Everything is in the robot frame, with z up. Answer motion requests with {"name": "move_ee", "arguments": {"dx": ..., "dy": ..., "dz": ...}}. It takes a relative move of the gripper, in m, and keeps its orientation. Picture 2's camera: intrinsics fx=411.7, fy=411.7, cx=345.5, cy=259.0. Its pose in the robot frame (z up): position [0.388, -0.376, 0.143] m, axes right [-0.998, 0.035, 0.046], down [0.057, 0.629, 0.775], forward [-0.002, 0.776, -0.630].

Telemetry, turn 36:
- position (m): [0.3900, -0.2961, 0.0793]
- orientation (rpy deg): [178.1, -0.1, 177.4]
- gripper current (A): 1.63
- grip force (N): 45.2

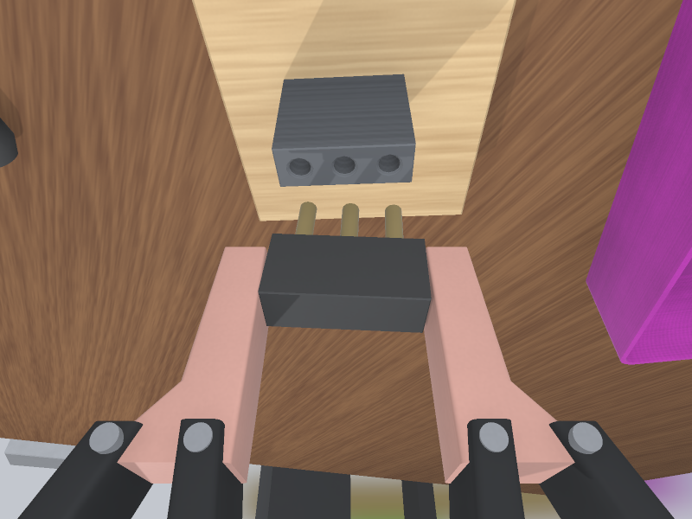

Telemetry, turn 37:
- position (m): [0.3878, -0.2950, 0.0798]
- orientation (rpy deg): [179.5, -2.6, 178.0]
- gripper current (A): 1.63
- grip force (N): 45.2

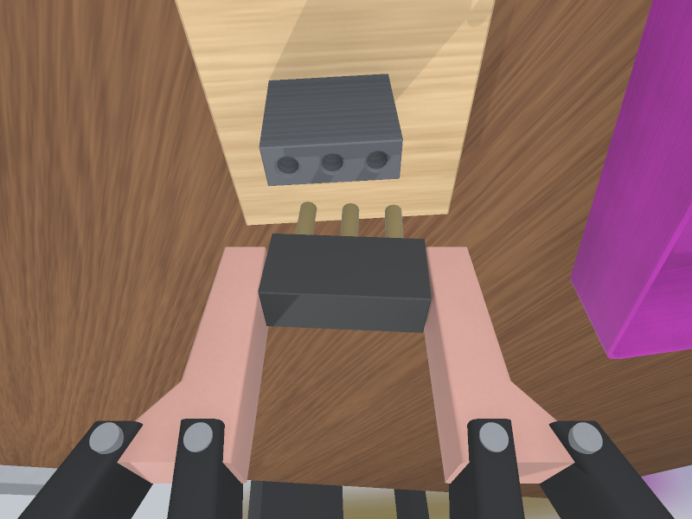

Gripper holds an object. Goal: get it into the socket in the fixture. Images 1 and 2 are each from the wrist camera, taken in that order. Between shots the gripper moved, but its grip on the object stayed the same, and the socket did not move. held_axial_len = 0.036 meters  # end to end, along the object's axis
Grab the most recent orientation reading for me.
[179.5, -2.6, 178.0]

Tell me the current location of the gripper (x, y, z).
[0.3878, -0.2950, 0.0798]

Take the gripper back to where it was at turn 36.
{"name": "move_ee", "arguments": {"dx": 0.0022, "dy": -0.0011, "dz": -0.0005}}
